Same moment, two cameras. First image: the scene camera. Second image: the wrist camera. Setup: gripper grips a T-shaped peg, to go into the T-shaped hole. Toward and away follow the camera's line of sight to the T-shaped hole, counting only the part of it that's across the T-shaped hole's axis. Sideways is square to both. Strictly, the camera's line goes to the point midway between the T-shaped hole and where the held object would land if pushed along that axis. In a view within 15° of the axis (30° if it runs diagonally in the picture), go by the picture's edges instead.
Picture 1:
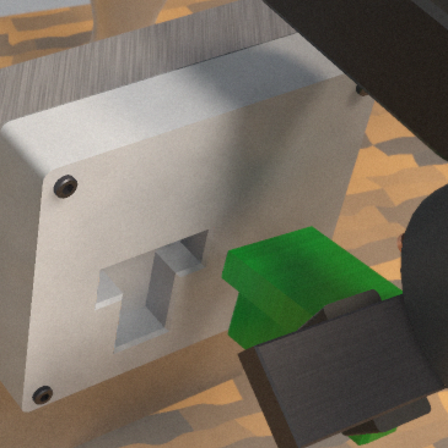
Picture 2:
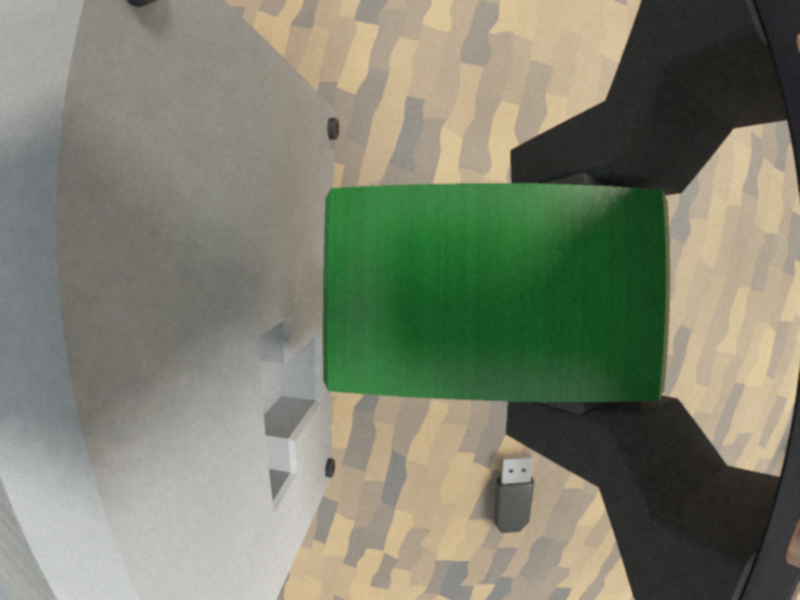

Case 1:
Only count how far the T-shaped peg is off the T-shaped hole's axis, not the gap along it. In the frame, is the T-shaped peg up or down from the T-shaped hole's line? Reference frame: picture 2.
It's up from the line in the frame.

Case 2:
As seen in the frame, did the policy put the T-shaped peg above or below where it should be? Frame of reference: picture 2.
Above

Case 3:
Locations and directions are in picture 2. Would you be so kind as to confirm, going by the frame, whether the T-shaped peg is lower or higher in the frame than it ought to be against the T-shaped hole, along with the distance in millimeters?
Higher, 19.7 mm

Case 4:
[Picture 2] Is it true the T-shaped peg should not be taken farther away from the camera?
No

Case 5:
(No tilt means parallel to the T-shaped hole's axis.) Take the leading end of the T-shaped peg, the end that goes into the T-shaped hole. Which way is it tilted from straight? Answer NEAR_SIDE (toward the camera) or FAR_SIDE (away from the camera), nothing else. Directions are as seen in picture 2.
FAR_SIDE
